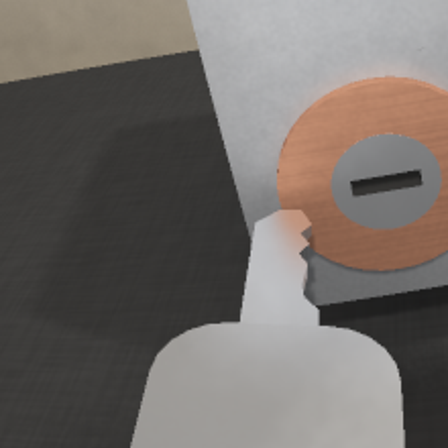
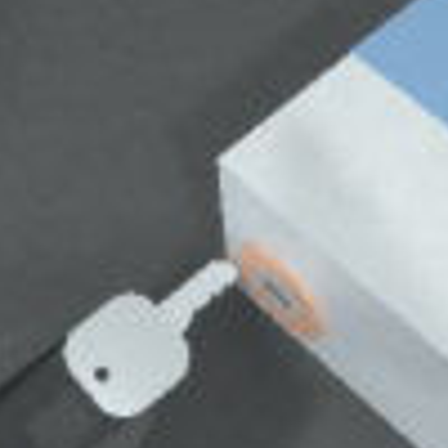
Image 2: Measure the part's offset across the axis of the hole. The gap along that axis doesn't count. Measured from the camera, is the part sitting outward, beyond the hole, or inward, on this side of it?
Outward
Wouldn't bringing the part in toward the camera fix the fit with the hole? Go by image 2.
Yes
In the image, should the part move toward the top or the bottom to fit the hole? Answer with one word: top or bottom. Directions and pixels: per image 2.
bottom
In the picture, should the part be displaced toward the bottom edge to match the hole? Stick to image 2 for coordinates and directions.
Yes
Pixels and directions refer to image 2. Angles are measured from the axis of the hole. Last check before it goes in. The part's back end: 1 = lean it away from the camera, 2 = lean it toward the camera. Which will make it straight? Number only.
2
